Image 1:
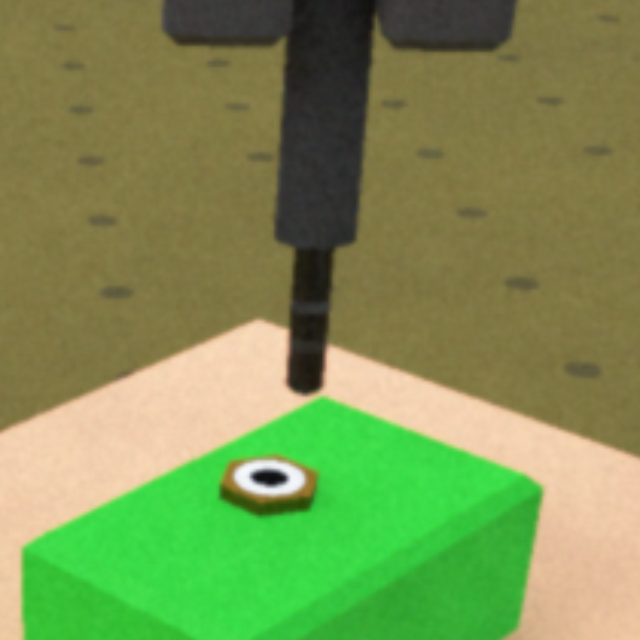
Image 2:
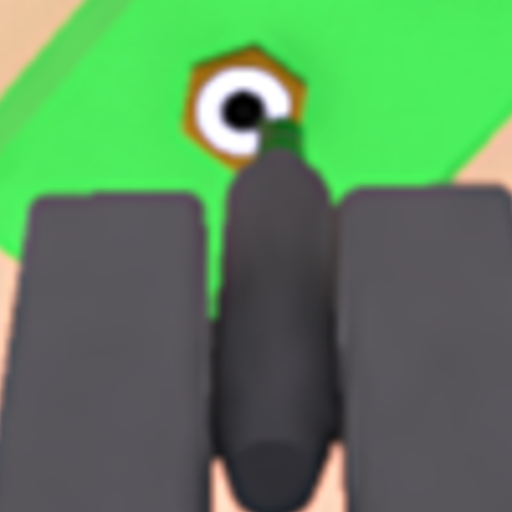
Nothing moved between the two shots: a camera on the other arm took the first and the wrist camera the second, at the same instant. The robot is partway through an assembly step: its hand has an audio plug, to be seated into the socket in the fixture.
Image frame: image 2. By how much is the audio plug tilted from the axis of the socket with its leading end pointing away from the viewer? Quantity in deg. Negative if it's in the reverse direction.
5
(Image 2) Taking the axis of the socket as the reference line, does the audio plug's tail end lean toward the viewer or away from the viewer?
toward
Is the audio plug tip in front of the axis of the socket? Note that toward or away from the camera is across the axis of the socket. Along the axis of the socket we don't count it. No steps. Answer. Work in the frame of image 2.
yes
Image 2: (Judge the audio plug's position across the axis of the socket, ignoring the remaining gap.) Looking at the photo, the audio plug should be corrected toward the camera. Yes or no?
No
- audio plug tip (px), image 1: (304, 390)
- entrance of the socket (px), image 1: (269, 477)
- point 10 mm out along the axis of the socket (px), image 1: (277, 378)
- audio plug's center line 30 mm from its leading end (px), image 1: (329, 44)
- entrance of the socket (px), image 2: (243, 111)
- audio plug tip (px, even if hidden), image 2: (280, 135)
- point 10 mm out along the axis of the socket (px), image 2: (242, 168)
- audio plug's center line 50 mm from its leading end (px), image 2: (273, 458)
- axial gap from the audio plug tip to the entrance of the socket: 8.1 mm
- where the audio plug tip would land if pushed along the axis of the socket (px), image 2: (279, 89)
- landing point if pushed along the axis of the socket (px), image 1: (297, 470)
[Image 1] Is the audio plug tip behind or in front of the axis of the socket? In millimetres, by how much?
behind, 1.8 mm
